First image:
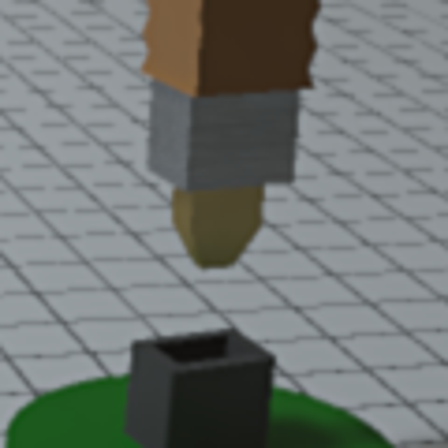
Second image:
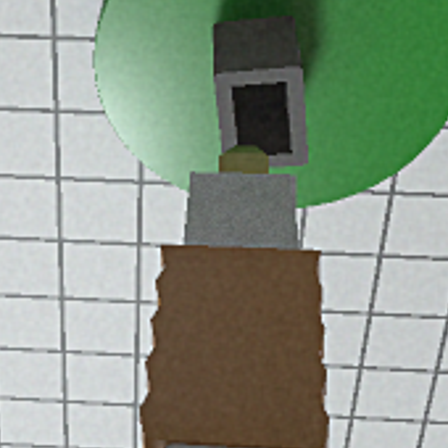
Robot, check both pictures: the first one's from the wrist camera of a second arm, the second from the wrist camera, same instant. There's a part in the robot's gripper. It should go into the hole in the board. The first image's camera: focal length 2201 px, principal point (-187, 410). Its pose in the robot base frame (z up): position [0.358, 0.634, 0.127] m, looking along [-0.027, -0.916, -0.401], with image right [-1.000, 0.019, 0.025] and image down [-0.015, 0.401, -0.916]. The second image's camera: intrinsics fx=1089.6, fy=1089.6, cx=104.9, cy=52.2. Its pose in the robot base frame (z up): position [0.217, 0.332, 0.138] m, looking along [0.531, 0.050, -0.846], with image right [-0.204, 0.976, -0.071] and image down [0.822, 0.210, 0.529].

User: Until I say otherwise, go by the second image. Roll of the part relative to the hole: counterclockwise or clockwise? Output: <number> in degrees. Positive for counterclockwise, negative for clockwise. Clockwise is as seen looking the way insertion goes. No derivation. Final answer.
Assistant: -5

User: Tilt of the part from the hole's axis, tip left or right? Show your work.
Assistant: Tip at (245, 160)
30 mm back along its center line: (238, 342)
If it were straight, that would be at (256, 340)
The difference has a component of 17.8 px left
At about 9.86 px/mm, that's 17.8 / 9.86 = 1.8 mm
Its tail end leans asin(1.8 / 30) = 3° that way, so its tip points right
Final answer: right

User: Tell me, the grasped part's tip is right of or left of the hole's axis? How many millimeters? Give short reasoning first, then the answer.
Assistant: Tip at (245, 160), hole at (262, 120)
Gap along the axis ≈ 10.8 mm
Pushed straight in, it lands at (242, 110)
Its miss has a component of 19.1 px left
Scale that way ≈ 7.53 px/mm
Offset = 19.1 / 7.53 = 2.5 mm
Final answer: left, 2.5 mm

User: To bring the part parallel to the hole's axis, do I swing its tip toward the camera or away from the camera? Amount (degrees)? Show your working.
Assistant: Tip at (245, 160)
30 mm back along its center line: (238, 342)
If it were straight, that would be at (256, 340)
The difference has a component of 1.0 px away from the camera
At about 6.96 px/mm, that's 1.0 / 6.96 = 0.1 mm
Its tail end leans asin(0.1 / 30) = 0° that way
Final answer: 0°

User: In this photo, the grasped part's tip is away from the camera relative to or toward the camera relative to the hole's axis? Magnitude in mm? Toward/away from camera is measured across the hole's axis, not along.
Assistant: toward, 1.8 mm

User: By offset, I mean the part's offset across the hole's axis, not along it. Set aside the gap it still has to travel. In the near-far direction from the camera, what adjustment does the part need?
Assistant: Move it farther from the camera.
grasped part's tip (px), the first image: (213, 266)
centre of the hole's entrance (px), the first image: (203, 349)
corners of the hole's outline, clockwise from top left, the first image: (151, 344), (227, 334), (256, 354), (178, 364)
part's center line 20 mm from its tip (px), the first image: (223, 118)
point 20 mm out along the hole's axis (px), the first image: (218, 206)
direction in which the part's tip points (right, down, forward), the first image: [0.00, 0.94, 0.35]
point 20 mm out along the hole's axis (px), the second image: (270, 218)
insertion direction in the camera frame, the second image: [0.07, -0.53, 0.85]
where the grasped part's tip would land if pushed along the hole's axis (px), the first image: (205, 341)

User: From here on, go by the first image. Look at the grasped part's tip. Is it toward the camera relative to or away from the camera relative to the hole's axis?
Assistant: away

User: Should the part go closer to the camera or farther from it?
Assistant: Closer
